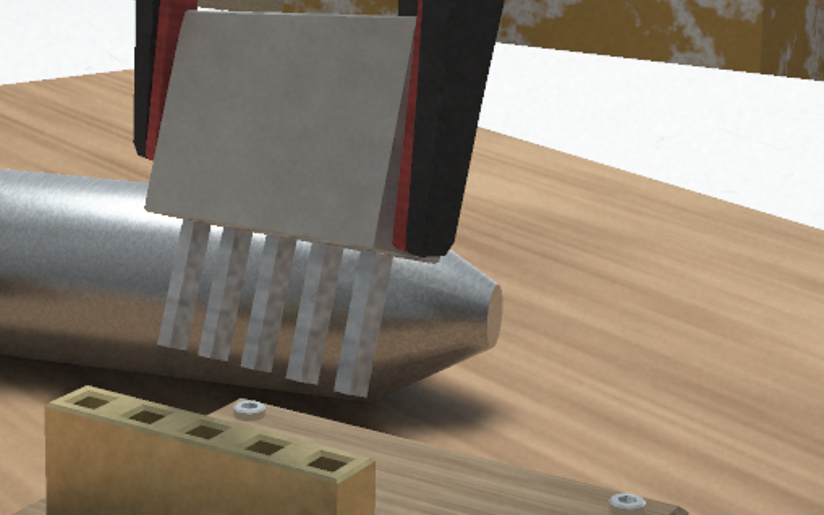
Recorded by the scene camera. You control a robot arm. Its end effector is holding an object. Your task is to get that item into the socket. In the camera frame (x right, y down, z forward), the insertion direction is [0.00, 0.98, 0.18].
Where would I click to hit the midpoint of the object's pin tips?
[255, 369]
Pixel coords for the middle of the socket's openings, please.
[204, 429]
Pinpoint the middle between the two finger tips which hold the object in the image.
[278, 201]
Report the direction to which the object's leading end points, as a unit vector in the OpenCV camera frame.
[-0.19, 0.97, -0.11]
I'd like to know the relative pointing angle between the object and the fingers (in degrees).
14
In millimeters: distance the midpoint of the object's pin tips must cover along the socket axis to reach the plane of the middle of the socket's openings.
8.5 mm
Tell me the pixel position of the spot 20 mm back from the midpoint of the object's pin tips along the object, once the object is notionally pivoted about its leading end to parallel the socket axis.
[255, 187]
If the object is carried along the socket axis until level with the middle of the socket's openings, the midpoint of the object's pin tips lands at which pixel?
[255, 444]
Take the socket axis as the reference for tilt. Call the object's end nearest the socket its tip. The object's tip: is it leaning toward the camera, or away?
toward
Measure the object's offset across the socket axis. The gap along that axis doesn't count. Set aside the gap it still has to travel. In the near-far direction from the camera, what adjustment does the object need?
Move it farther from the camera.
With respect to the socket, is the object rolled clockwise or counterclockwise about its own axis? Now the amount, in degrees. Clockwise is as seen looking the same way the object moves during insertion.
20° clockwise
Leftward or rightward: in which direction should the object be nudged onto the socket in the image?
Leftward
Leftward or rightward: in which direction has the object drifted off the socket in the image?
Rightward
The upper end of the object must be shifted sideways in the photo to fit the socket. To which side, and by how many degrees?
Left, 11°
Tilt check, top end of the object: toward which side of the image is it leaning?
Right
